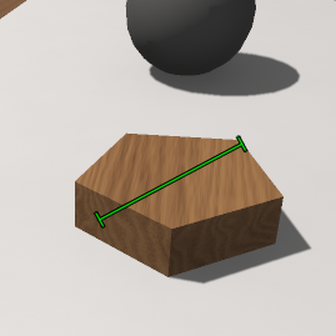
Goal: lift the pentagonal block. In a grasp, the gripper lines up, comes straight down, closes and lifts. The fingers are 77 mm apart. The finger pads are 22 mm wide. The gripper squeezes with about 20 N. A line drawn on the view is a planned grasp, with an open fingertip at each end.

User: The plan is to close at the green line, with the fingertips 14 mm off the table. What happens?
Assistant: It's held firmly, and lifts cleanly.
